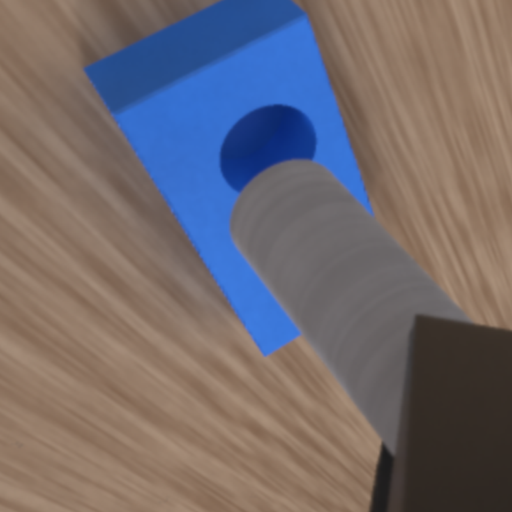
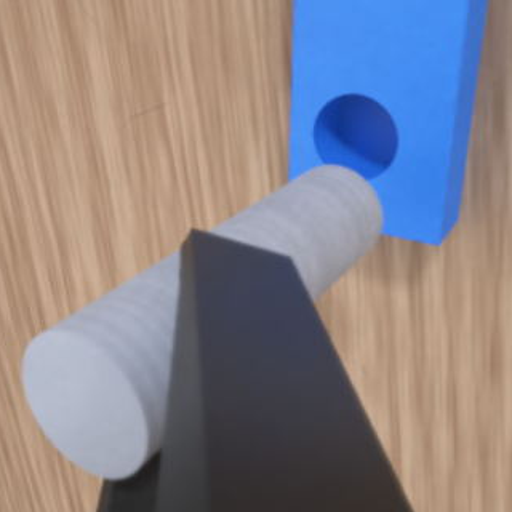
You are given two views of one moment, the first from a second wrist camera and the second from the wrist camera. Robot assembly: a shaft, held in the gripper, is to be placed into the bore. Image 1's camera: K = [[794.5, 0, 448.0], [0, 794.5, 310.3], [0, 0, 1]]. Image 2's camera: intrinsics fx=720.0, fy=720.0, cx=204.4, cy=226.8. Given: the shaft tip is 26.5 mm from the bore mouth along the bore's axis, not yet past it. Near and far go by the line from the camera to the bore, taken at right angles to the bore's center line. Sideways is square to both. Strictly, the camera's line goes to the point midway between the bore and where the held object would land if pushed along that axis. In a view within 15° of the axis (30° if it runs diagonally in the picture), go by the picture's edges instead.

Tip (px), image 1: (286, 212)
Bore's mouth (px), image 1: (269, 152)
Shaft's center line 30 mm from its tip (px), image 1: (377, 319)
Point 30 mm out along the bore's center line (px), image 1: (340, 235)
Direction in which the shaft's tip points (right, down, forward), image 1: [-0.58, -0.62, 0.54]
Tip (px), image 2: (334, 213)
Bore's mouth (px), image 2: (354, 138)
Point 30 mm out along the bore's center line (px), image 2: (299, 176)
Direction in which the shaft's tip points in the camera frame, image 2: [0.55, -0.33, 0.77]
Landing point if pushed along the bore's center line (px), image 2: (378, 175)
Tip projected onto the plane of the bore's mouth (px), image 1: (225, 137)
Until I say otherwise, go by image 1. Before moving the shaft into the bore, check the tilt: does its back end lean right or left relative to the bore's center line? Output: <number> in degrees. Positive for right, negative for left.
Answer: 1
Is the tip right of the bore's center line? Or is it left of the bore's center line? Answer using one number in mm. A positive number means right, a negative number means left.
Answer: -4.8
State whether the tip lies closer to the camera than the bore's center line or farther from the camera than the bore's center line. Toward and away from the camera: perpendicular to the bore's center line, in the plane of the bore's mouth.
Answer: Closer
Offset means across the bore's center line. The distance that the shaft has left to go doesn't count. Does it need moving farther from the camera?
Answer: Yes.
